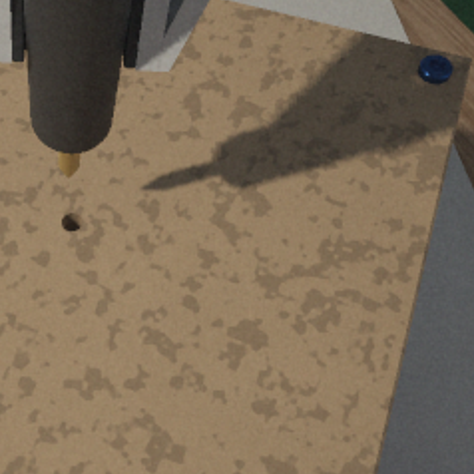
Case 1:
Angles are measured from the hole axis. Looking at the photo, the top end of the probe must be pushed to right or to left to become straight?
left
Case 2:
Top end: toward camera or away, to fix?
away
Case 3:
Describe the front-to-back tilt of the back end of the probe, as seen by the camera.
Leaning toward the camera
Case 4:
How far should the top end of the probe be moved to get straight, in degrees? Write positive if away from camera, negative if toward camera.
+12°
